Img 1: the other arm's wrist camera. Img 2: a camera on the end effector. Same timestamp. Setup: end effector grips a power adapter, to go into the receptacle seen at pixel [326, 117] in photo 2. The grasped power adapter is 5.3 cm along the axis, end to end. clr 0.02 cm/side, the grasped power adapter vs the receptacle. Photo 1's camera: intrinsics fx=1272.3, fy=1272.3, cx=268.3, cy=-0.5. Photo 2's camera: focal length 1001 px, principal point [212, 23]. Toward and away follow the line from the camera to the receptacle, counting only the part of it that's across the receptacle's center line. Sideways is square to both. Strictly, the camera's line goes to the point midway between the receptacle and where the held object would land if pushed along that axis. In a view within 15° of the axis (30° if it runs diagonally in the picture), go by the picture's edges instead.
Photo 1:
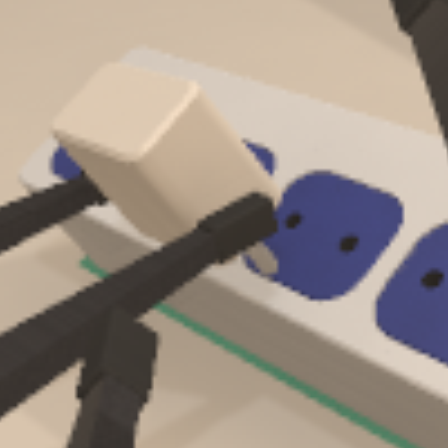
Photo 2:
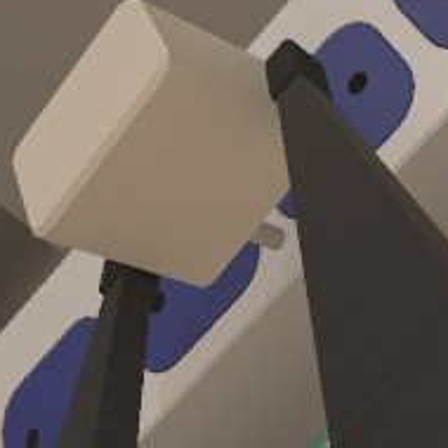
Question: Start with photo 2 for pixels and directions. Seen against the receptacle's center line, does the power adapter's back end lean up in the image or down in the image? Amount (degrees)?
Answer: Down, 3 degrees

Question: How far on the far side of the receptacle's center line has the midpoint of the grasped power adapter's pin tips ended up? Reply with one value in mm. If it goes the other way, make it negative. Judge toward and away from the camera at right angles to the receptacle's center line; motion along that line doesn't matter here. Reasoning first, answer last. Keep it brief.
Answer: Photo 2: tip at [309, 203], receptacle at [326, 117]
Photo 1: tip at [246, 258], receptacle at [320, 232]
Let g be the gap along the axis, d the offset away from photo 2's camera, and s the offset downward in photo 2
s ≈ 16.2 mm
In photo 2 it looks -5.3 mm out along the axis: 0.73 g + 0.68 d - 0.04 s = -5.3
In photo 1 it looks -17.6 mm across the axis (right is positive): 0.73 d - 0.68 s = -17.6
Solving: g = 2.0 mm, d = -9.0 mm
=> -9.0

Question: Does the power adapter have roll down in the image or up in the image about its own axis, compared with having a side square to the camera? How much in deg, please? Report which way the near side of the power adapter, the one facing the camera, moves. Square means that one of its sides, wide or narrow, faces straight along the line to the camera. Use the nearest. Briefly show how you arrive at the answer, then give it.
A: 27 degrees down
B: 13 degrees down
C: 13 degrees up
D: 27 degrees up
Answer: Across its tip, its midline runs from [272, 247] to [346, 158]
Square to the camera, that would run from [287, 261] to [330, 146]
So it's rolled about 27° down in the image
=> A
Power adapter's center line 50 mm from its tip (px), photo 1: [127, 115]
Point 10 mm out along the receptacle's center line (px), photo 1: [300, 205]
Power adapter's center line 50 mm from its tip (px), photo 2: [96, 118]
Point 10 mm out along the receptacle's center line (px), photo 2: [293, 98]
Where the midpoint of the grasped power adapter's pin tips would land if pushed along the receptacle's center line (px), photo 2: [315, 207]
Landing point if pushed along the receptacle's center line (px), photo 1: [250, 263]
